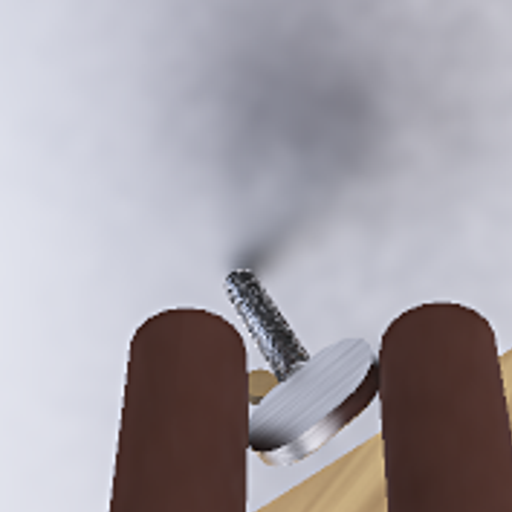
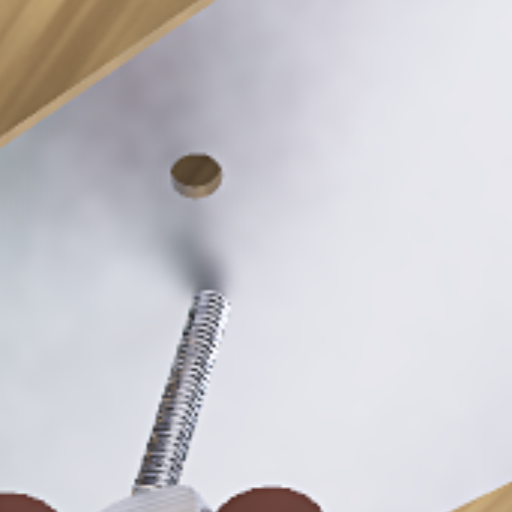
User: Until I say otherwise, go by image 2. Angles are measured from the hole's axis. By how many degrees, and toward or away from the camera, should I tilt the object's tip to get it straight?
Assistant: 4 degrees, away from the camera.
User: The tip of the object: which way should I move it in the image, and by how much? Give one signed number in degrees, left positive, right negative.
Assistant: 15°
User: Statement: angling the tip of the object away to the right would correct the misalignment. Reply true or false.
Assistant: false
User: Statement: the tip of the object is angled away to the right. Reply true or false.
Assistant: true
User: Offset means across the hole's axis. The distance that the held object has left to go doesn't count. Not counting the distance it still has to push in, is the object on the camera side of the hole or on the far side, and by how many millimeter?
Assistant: On the far side, 14.4 mm.
